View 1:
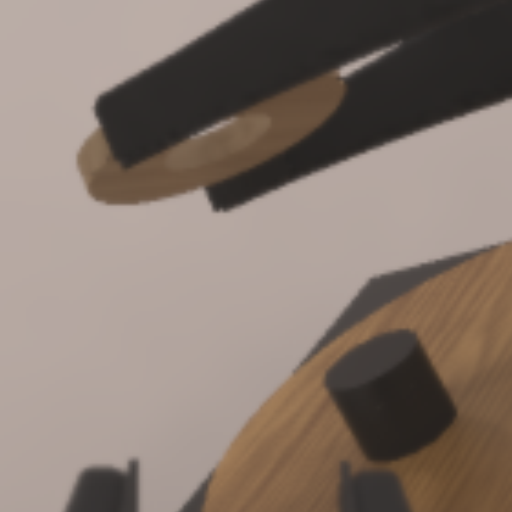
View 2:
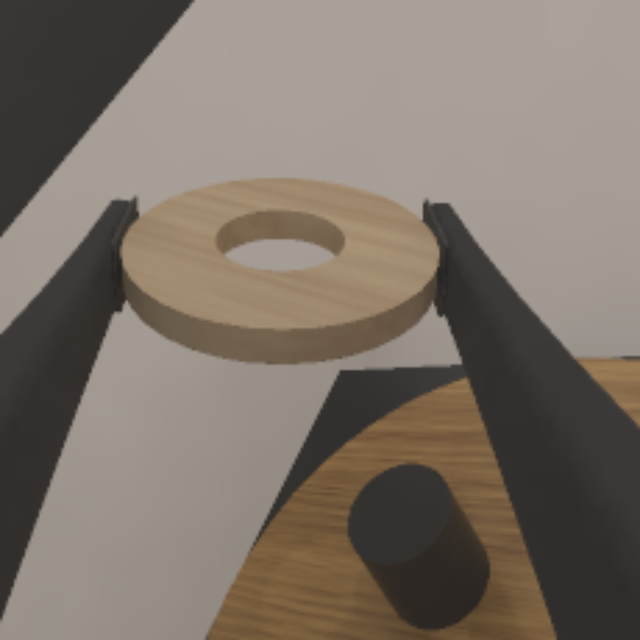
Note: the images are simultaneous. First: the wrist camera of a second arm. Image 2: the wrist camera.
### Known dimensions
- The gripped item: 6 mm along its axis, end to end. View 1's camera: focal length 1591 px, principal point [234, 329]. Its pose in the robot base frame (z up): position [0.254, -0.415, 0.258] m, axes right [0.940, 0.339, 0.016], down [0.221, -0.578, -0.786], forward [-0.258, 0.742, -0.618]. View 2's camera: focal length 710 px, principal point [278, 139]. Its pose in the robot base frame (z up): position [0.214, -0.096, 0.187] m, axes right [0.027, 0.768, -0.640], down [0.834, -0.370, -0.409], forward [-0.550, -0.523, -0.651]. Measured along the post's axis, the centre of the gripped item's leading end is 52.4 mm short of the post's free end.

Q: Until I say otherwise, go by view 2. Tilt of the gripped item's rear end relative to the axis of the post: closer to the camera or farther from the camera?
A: Closer
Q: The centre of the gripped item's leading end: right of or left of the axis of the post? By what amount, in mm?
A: Right, 4.8 mm
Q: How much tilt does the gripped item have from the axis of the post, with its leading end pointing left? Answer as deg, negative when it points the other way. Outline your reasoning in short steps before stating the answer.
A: Leading end at [279, 268]
10 mm back along its center line: [280, 216]
If it were straight, that would be at [251, 222]
The difference has a component of 27.2 px right
At about 5.91 px/mm, that's 27.2 / 5.91 = 4.6 mm
Its rear end leans asin(4.6 / 10) = 27° that way, so its leading end points left
Answer: 27
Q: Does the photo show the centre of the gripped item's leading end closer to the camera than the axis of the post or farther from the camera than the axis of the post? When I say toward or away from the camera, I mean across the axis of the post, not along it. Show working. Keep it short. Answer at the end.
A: View 2: leading end at [279, 268], post at [397, 510]
View 1: leading end at [217, 142], post at [369, 359]
Let g be the gap along the axis, d the offset away from view 2's camera, and s the offset to the right in view 2
s ≈ 4.8 mm
In view 2 it looks 40.8 mm out along the axis: 0.72 g + 0.7 d - 0.02 s = 40.8
In view 1 it looks -5.3 mm across the axis (right is positive): -0.99 d - 0.11 s = -5.3
Solving: g = 52.1 mm, d = 4.8 mm
Answer: Farther
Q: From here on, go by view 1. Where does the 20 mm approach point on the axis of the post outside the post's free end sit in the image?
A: [323, 275]
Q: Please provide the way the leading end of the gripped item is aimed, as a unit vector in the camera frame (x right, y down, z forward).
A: [0.38, 0.91, -0.18]
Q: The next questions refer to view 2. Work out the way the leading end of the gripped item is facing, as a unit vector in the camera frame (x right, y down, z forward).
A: [-0.01, 0.94, 0.33]
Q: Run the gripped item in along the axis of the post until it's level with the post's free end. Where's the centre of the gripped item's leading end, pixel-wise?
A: [408, 479]
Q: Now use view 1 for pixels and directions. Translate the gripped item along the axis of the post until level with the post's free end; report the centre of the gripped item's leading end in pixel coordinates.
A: [343, 365]
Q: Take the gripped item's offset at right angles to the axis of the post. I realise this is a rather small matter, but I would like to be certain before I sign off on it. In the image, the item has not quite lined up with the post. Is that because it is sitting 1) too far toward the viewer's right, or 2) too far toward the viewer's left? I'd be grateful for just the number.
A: 2
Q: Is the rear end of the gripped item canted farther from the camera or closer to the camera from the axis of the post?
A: Farther
